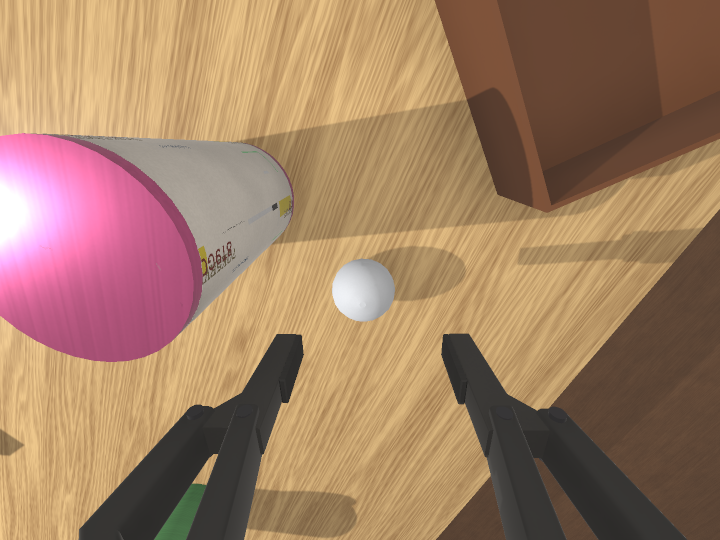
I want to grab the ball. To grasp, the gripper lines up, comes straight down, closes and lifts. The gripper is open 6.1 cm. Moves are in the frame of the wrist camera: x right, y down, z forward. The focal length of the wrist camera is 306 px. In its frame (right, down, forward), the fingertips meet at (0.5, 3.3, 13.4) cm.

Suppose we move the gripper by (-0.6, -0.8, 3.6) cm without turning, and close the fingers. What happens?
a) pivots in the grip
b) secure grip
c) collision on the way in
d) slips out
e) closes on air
e

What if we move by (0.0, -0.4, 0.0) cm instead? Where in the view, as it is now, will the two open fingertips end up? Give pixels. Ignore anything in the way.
(302, 335) and (441, 335)

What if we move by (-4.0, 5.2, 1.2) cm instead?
(224, 445) and (350, 446)
